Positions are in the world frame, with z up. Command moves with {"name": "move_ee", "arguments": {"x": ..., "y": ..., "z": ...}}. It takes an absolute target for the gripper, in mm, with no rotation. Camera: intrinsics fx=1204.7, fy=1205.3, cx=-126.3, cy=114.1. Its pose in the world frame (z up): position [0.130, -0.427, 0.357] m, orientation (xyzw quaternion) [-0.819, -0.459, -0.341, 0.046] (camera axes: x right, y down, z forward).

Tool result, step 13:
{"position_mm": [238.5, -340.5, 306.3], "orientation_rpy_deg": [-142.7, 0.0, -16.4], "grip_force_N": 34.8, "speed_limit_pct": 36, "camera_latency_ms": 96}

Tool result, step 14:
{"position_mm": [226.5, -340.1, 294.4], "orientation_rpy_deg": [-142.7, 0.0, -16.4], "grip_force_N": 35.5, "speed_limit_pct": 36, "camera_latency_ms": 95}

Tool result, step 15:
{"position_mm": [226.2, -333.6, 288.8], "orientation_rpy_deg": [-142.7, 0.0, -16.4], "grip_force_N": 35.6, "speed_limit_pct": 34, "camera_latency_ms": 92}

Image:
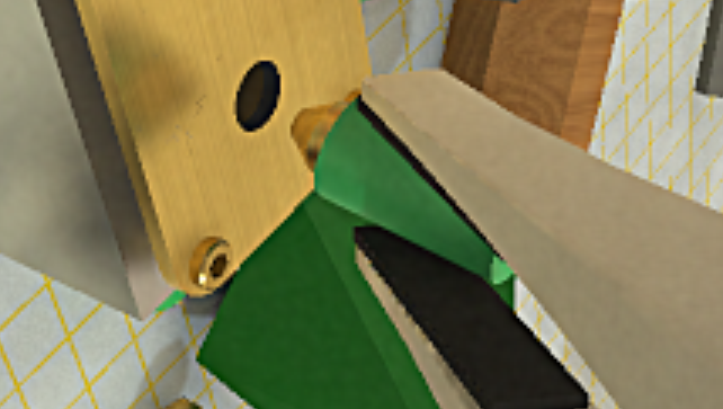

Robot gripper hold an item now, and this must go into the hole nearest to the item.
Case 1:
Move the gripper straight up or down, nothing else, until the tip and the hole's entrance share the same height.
{"name": "move_ee", "arguments": {"x": 226.2, "y": -333.6, "z": 280.4}}
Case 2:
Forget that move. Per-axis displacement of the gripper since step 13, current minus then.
[-12.3, 6.9, -17.5]
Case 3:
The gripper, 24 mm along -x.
{"name": "move_ee", "arguments": {"x": 202.2, "y": -333.6, "z": 288.8}}
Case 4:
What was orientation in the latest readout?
[-142.7, 0.0, -16.4]
